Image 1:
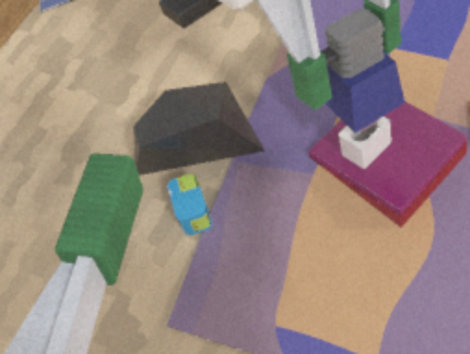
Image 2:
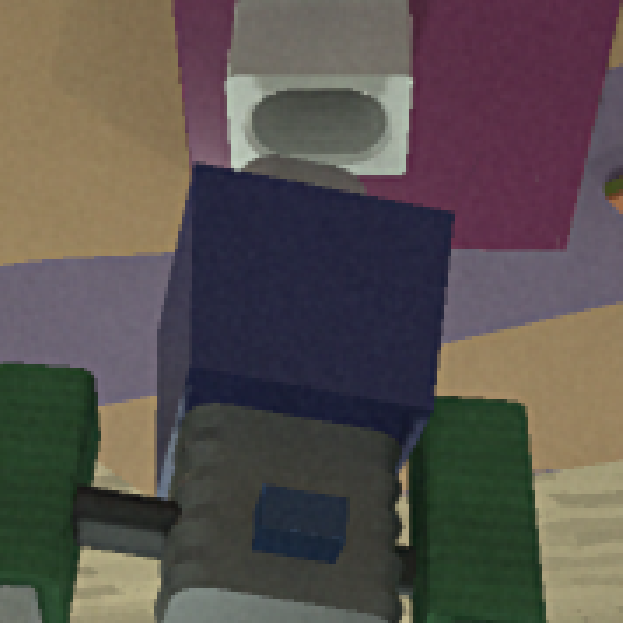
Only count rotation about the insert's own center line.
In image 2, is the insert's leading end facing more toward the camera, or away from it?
Away
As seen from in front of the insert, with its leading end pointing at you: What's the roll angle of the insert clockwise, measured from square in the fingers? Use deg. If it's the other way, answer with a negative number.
-9
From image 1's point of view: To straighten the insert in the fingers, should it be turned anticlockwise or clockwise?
Anticlockwise
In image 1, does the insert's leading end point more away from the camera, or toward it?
Away
